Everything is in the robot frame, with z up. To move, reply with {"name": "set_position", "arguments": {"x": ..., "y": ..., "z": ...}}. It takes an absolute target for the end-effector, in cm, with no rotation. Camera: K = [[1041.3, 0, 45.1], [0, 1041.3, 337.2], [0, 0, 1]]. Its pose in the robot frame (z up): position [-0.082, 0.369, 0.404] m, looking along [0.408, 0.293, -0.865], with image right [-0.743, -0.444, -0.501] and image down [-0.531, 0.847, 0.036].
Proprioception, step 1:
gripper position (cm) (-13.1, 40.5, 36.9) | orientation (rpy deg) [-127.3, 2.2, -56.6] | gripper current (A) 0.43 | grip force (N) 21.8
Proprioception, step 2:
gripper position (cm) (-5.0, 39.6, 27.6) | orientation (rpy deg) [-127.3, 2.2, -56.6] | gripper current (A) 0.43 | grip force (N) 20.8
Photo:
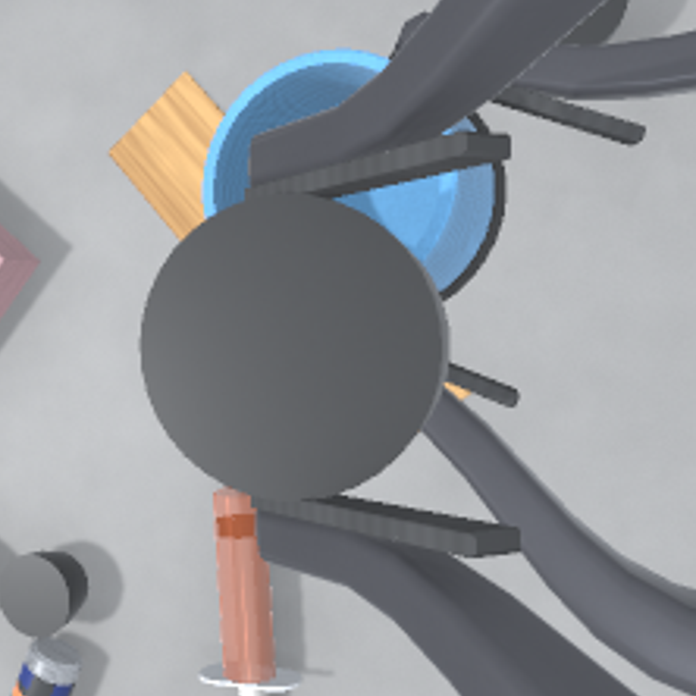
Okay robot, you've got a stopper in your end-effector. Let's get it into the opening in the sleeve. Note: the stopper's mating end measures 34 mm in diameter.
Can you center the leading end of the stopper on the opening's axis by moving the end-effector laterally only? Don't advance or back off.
{"name": "set_position", "arguments": {"x": -3.2, "y": 37.9, "z": 27.5}}
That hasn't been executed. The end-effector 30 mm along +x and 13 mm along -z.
{"name": "set_position", "arguments": {"x": -2.0, "y": 39.6, "z": 26.3}}
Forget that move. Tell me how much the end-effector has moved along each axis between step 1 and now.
(8.1, -0.9, -9.3)
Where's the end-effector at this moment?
(-5.0, 39.6, 27.6)
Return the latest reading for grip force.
20.8 N
